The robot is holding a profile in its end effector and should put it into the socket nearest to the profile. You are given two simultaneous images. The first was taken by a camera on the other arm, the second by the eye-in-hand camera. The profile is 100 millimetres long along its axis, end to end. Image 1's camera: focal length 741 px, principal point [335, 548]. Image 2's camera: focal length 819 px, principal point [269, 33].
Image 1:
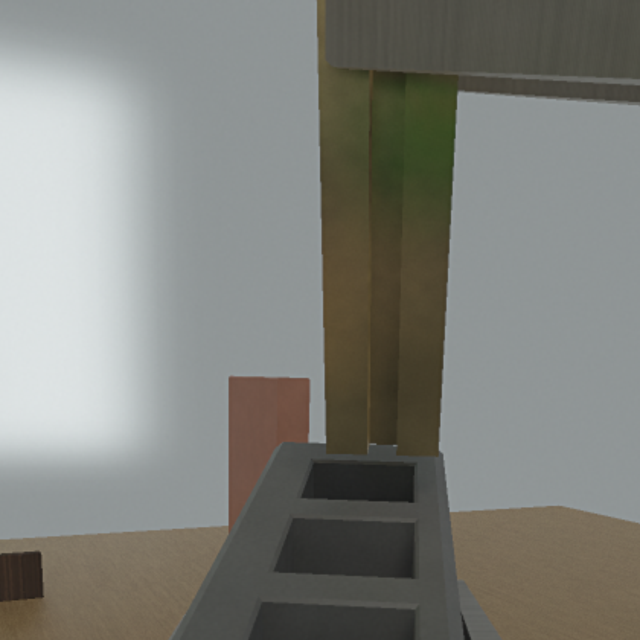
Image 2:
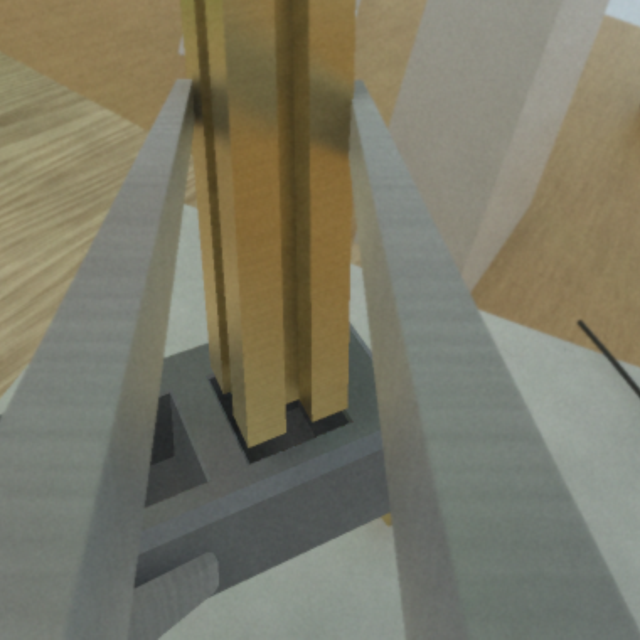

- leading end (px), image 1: [385, 437]
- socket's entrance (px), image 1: [360, 479]
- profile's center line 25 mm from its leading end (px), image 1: [387, 299]
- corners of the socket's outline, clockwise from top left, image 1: [313, 460], [414, 463], [414, 501], [299, 497]
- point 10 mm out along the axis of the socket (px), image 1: [361, 430]
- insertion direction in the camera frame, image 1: [0.00, 0.90, 0.43]
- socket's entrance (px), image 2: [277, 398]
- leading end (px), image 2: [277, 386]
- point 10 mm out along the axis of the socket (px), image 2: [277, 362]
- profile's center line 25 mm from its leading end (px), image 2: [273, 287]
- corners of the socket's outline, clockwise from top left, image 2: [208, 376], [300, 343], [349, 420], [249, 461]
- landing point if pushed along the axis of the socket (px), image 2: [276, 420]
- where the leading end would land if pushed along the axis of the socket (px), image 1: [383, 484]
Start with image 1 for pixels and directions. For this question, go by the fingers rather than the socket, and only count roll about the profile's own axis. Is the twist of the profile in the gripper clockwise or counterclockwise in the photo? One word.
counterclockwise
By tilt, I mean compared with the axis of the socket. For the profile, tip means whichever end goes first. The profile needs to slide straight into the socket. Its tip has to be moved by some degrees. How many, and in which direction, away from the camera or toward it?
2 degrees, toward the camera.
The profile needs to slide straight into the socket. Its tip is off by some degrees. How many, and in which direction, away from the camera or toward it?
2 degrees, away from the camera.
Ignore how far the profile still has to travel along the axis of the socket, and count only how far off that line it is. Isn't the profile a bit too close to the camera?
Yes
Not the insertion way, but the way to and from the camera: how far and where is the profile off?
2.5 mm too close to the camera
